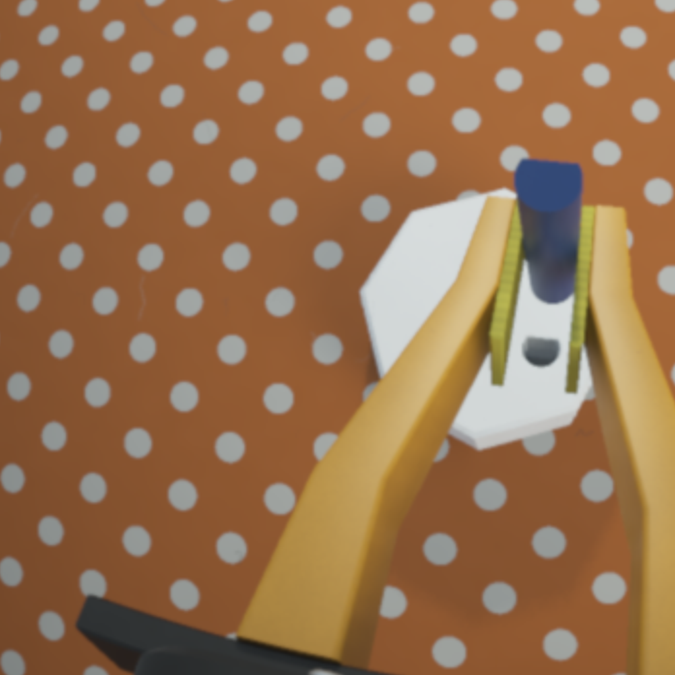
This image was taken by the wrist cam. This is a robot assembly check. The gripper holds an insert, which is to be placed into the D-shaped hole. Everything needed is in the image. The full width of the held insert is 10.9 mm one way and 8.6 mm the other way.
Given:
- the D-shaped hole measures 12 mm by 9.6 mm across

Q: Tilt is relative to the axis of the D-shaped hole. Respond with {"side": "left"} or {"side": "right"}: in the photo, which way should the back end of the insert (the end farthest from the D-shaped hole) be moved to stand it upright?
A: {"side": "right"}
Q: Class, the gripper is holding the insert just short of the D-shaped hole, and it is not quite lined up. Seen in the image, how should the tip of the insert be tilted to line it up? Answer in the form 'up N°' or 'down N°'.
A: down 4°
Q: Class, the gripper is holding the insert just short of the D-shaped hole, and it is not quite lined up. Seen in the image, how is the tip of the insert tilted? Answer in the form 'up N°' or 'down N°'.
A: up 4°
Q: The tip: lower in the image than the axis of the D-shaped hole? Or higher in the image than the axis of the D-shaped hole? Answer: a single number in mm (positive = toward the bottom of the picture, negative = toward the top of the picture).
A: 0
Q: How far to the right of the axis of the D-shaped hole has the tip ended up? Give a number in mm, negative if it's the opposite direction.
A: 1
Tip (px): [553, 282]
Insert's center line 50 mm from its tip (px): [549, 215]
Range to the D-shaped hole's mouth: 26.2 cm
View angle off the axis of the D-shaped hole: 13°
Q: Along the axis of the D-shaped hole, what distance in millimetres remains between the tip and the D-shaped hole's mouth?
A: Can't tell exactly from nearly end-on: about 65 to 92 mm. A side view would settle it.
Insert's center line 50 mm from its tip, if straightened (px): [564, 196]
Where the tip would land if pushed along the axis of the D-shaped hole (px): [544, 348]
